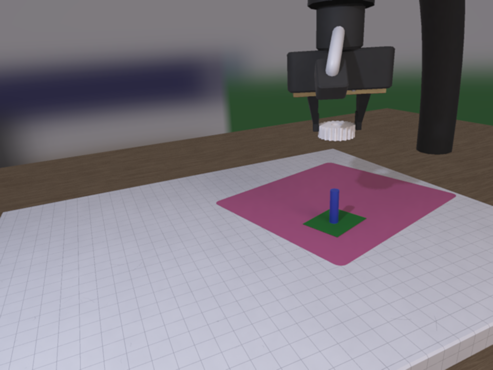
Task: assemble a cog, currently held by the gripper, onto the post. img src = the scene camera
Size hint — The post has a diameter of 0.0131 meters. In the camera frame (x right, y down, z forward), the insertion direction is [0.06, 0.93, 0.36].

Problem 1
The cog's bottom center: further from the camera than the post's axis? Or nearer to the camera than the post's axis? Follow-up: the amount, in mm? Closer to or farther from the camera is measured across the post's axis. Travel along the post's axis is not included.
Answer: Can't tell exactly from this view: somewhere between 14 mm nearer and 2 mm further. A closer look or another angle would help.
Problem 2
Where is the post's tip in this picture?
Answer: [334, 190]
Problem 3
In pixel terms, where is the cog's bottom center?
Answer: [336, 136]
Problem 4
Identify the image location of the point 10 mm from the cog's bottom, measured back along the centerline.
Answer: [336, 129]
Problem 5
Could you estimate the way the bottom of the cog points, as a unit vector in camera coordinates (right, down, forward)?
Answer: [0.06, 0.93, 0.36]
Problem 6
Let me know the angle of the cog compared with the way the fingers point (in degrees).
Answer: 0 degrees
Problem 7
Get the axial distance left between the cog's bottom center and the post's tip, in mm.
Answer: 79 mm
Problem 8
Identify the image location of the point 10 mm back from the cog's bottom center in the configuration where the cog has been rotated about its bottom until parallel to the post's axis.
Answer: [336, 129]
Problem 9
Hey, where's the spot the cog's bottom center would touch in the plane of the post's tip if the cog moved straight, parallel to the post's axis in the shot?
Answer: [334, 190]
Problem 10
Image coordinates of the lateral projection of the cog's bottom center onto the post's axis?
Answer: [336, 136]
